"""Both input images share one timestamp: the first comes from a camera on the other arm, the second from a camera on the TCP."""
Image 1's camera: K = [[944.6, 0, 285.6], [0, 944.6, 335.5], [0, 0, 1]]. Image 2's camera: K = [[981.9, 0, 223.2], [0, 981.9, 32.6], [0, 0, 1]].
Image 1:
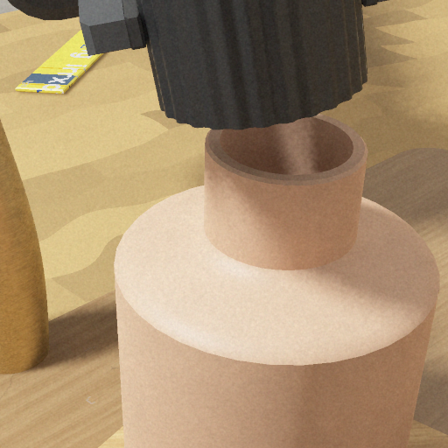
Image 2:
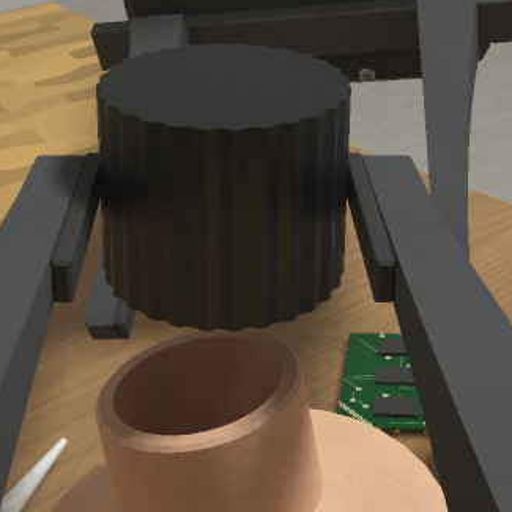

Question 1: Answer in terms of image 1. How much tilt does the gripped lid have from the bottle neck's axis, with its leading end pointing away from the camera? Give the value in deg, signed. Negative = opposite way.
-3.2

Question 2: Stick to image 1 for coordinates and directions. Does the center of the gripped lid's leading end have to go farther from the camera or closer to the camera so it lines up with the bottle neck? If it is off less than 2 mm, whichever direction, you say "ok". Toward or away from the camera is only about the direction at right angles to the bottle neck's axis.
Farther

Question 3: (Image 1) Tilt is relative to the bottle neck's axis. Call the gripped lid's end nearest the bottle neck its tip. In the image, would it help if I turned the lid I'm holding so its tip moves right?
No

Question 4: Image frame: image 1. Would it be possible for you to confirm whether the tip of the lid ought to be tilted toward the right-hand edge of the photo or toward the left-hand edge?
It ought to be tilted toward the left-hand edge.
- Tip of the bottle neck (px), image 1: (286, 142)
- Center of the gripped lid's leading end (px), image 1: (263, 87)
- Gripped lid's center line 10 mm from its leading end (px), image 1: (254, 27)
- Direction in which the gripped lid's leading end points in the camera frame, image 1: [0.13, 0.81, 0.57]
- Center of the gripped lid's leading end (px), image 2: (223, 262)
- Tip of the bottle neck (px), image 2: (197, 381)
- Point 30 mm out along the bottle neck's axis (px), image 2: (157, 187)
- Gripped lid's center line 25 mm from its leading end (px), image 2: (223, 104)
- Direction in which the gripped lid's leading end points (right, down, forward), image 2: [0.00, 0.96, 0.29]
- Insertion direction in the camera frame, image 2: [0.18, 0.96, 0.20]
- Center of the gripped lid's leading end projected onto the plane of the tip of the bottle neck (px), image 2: (240, 348)
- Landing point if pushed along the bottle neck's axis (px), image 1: (259, 162)
